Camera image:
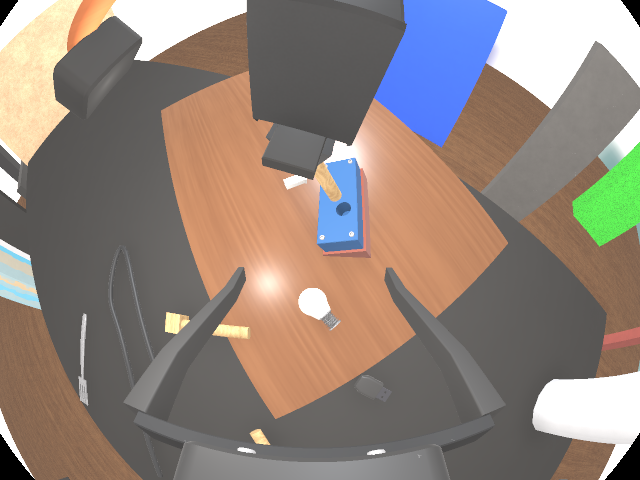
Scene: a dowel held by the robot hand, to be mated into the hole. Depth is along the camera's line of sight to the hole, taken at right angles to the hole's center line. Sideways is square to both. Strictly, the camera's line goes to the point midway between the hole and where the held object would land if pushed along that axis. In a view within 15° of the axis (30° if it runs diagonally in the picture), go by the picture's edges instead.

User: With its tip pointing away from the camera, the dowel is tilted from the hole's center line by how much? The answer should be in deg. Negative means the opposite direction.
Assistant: 0

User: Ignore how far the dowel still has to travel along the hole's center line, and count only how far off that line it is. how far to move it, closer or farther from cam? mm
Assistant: closer, 4.6 mm

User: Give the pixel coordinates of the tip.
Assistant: [335, 195]

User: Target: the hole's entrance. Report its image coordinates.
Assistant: [343, 208]

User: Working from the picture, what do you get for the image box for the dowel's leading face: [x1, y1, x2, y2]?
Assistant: [329, 190, 341, 201]

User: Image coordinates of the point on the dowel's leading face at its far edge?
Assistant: [332, 191]

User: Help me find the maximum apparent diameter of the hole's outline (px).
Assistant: 16 px

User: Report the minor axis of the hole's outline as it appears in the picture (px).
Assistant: 13 px

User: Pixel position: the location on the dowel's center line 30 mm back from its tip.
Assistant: [323, 176]

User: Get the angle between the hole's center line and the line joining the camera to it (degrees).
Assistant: 34°

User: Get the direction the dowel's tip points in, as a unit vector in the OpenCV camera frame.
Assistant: [0.37, 0.40, 0.84]

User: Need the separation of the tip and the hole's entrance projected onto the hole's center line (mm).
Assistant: 16.9 mm

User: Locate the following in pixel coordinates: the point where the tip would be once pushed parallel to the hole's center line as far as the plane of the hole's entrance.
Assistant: [341, 205]
